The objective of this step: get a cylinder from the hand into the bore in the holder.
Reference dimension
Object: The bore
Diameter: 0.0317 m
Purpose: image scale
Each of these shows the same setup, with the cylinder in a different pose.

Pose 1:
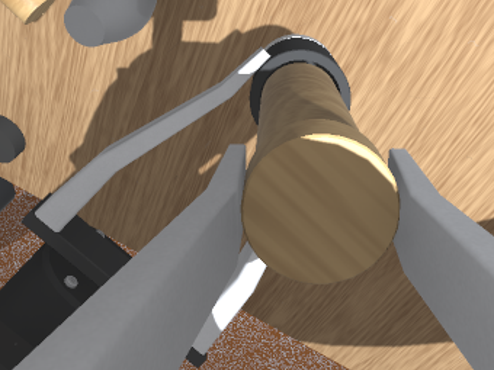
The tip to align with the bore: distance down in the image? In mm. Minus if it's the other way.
1.0
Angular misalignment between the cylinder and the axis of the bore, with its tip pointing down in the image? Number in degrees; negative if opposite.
0
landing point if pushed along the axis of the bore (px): (299, 97)
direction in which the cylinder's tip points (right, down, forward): [-0.01, -0.17, 0.99]

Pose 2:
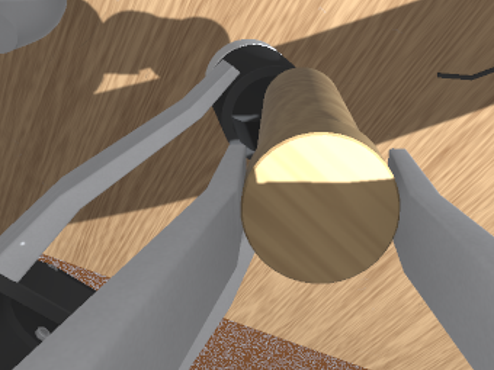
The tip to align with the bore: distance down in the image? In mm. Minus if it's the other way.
4.7
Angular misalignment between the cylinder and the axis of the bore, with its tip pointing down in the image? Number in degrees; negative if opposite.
6
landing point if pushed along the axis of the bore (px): (298, 101)
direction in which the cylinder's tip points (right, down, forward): [0.00, -0.15, 0.99]

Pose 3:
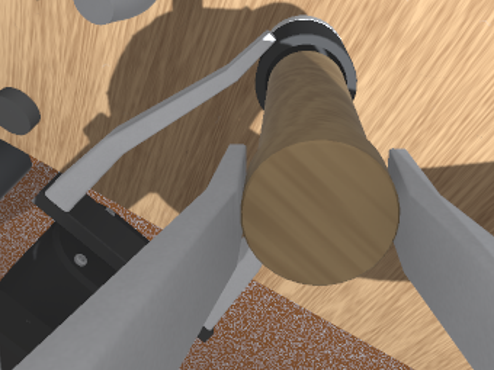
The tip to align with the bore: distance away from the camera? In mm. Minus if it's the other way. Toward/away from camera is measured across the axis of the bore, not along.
0.0
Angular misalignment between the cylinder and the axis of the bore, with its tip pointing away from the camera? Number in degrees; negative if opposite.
0
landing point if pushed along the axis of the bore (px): (305, 84)
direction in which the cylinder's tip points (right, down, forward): [0.02, -0.23, 0.97]

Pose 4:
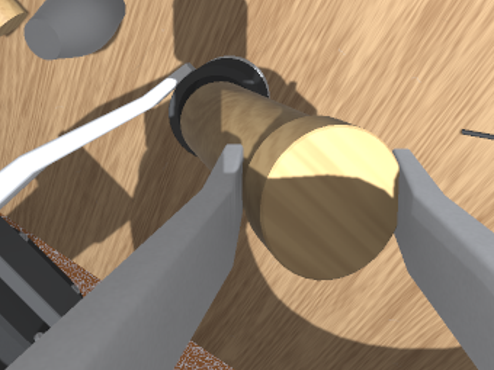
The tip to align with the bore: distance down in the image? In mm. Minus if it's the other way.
1.1
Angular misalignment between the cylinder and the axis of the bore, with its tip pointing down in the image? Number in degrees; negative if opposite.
0
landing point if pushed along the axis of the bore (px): (225, 111)
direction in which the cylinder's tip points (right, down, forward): [-0.35, -0.08, 0.93]

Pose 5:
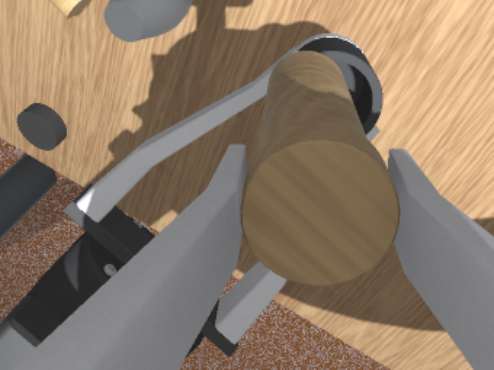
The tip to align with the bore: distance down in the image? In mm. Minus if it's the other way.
6.7
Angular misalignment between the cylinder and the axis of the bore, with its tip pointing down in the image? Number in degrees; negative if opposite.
-2
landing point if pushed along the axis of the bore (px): (306, 83)
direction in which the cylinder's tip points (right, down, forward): [0.02, -0.23, 0.97]

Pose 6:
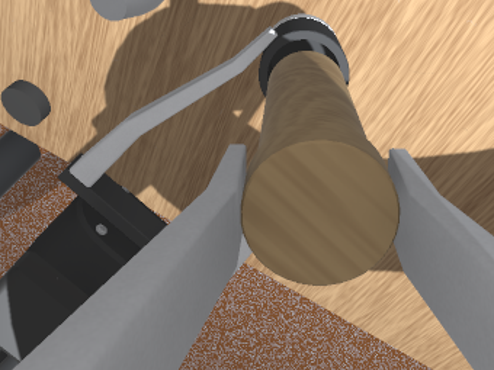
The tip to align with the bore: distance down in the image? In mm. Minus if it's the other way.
2.8
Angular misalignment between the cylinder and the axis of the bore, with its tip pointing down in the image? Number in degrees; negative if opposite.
0
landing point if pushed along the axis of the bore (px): (304, 69)
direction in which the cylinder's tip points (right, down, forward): [0.02, -0.23, 0.97]

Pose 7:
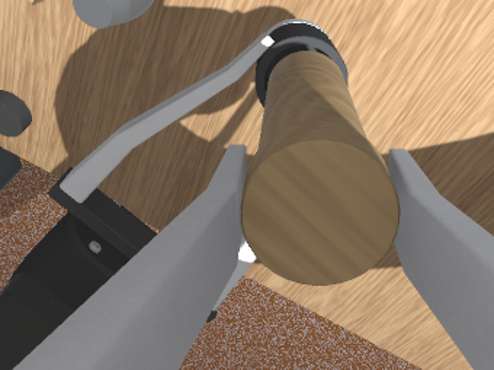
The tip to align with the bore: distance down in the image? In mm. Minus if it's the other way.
4.0
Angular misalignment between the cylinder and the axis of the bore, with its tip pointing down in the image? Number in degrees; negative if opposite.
0
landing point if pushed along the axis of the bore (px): (302, 72)
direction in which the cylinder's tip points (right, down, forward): [0.02, -0.23, 0.97]

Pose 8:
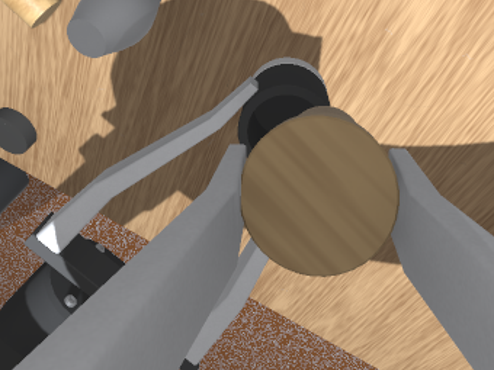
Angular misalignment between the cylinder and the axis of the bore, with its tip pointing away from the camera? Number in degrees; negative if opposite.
15
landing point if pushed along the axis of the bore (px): (322, 132)
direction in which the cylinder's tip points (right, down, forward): [0.10, 0.03, 0.99]
